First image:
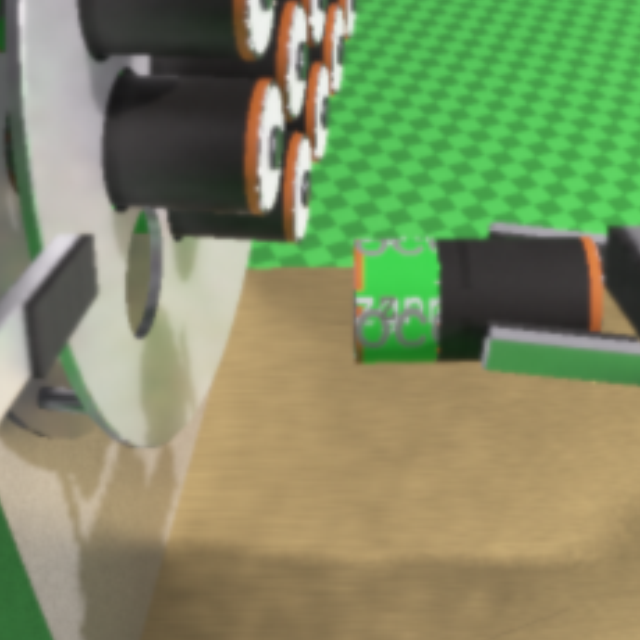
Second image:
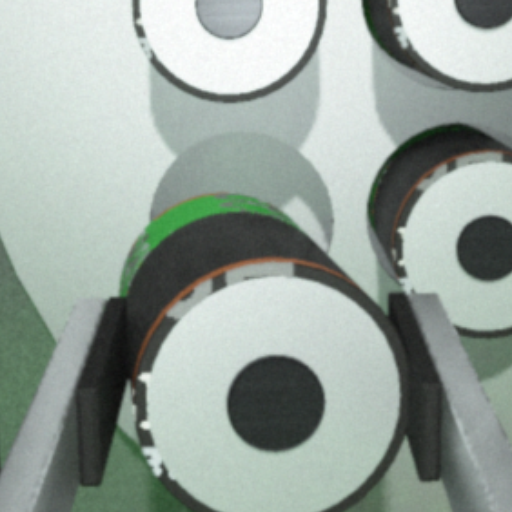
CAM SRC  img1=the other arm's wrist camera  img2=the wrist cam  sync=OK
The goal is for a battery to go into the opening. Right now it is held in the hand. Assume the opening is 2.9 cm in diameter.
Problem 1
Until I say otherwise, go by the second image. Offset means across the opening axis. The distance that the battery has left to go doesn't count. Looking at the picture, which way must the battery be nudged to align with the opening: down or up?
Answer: Up

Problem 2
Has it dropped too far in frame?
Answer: Yes

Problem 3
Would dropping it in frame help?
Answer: No

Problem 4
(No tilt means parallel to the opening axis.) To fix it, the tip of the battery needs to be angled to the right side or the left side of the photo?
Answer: It needs to be angled to the right side.

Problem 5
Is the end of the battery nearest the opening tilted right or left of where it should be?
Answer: left

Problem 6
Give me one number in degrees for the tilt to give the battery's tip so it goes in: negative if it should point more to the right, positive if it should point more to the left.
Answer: -7°

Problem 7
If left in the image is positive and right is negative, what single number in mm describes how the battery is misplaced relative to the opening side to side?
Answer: +2.1 mm

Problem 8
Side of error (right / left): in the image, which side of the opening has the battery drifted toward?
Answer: Left
